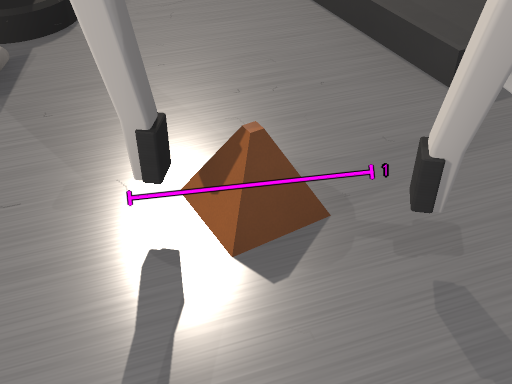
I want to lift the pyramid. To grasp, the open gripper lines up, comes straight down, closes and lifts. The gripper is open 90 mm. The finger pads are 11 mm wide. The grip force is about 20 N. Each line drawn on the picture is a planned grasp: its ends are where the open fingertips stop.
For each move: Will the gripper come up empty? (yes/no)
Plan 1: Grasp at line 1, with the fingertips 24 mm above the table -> yes
